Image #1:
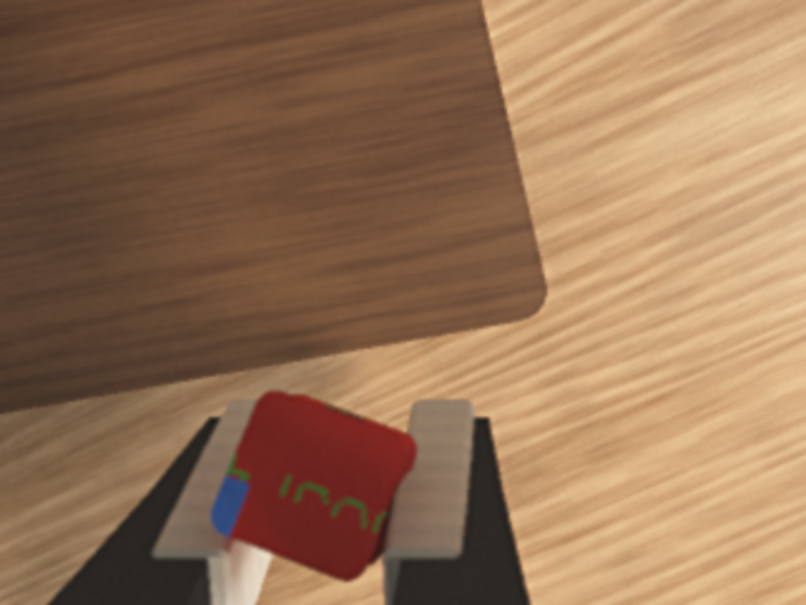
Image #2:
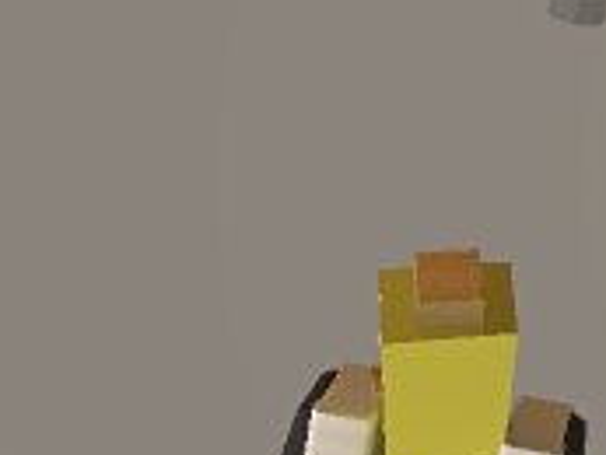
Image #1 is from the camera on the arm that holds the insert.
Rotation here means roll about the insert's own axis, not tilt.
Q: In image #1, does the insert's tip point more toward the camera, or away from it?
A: Away
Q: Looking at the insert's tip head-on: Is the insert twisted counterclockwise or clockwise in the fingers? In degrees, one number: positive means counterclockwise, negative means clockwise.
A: 19
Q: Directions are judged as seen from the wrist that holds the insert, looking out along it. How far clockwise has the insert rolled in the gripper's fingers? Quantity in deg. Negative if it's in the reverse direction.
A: 19
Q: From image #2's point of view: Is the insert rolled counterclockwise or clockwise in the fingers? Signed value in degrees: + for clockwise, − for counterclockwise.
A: -19
